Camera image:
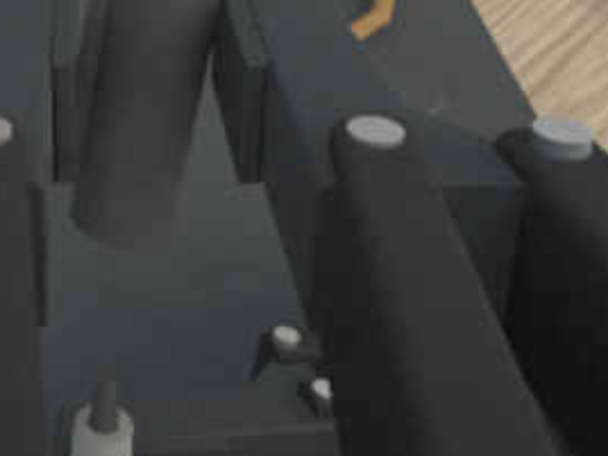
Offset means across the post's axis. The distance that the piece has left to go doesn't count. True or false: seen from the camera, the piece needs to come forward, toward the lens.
False
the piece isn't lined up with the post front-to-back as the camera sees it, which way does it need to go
back, away from the camera
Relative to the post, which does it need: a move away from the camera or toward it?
away
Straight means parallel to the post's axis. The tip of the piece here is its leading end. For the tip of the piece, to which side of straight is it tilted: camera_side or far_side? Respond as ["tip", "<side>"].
["tip", "camera_side"]
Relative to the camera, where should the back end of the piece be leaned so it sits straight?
Toward the camera
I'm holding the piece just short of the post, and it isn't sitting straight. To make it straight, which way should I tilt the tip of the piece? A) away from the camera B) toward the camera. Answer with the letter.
A
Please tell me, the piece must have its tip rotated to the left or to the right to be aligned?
To the right.
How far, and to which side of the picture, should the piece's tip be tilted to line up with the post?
6° to the right
